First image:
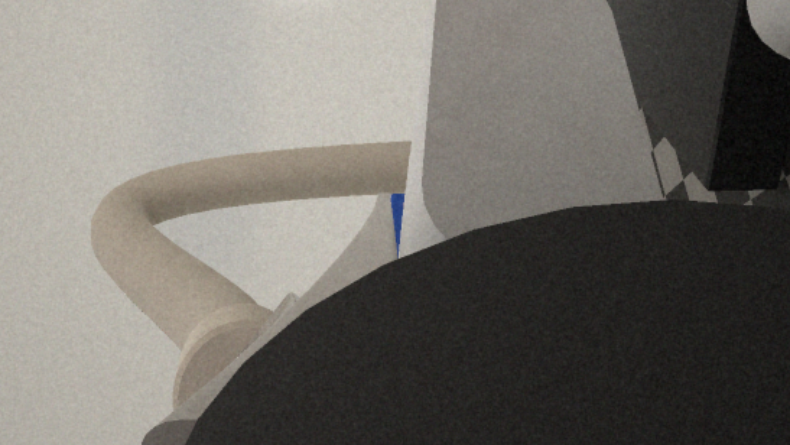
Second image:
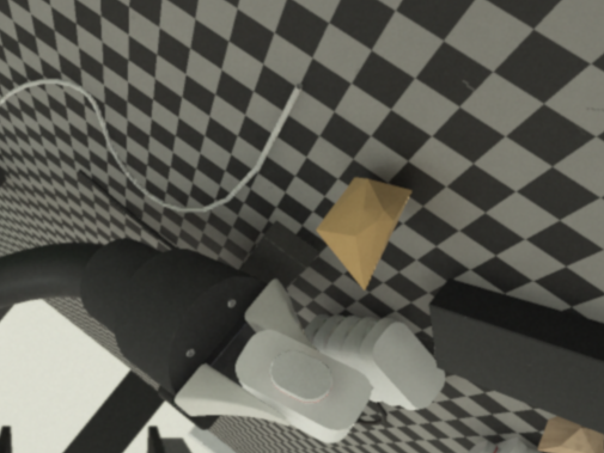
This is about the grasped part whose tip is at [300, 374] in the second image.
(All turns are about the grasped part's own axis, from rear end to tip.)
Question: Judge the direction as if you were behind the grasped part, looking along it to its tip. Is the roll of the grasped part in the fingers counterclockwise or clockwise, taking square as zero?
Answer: clockwise
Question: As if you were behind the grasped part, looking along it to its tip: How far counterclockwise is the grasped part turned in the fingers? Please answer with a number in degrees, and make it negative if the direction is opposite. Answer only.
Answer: -8
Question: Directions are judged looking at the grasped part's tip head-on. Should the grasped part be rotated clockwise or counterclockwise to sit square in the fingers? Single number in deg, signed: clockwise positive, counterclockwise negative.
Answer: 8
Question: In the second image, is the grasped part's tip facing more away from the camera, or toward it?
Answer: toward
